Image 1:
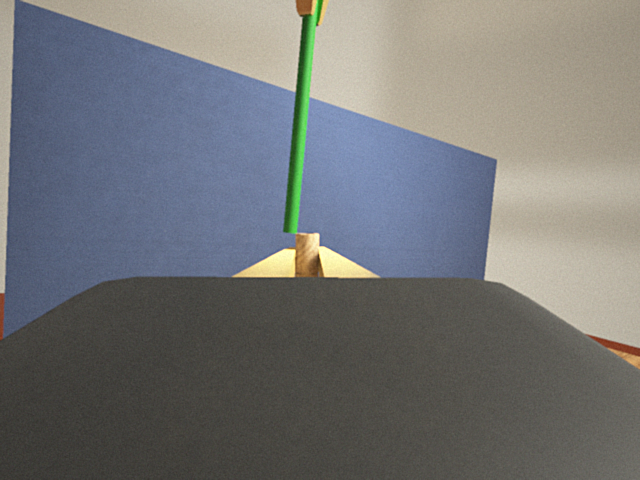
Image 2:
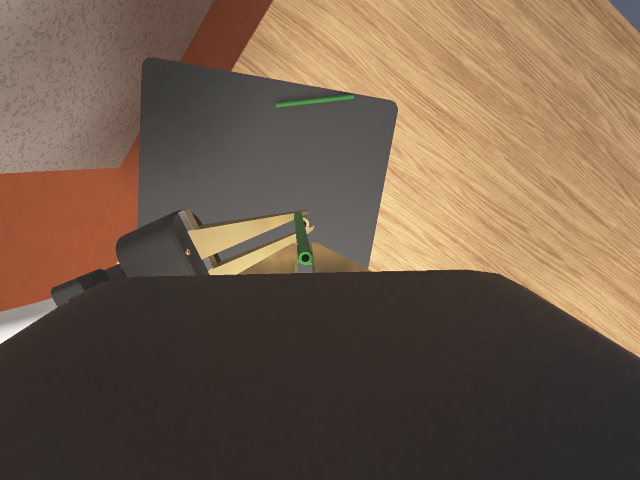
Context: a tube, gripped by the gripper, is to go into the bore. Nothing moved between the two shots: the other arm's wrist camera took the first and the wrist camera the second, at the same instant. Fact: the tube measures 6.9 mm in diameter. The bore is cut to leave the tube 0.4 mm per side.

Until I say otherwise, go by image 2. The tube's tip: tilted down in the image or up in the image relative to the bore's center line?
Up
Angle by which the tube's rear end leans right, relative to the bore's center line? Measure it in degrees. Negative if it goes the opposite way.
2.4
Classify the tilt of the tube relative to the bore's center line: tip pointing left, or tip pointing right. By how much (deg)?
2.4 degrees left
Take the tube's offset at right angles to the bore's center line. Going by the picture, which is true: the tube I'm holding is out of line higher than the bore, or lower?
higher
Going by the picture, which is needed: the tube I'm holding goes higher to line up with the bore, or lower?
lower
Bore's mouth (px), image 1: (307, 233)
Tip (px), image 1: (289, 232)
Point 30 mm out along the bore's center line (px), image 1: (307, 173)
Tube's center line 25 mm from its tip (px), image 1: (294, 183)
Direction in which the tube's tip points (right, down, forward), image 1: [-0.10, 0.99, 0.05]
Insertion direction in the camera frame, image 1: [-0.01, 1.00, 0.06]
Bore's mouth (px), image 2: (302, 224)
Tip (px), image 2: (297, 215)
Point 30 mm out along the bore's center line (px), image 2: (302, 229)
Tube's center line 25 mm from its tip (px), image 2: (298, 220)
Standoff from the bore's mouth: 0 mm
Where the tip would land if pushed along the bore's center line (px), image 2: (297, 215)
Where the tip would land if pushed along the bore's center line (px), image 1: (289, 233)
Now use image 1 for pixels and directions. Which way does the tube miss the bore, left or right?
left
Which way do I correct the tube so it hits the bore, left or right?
right
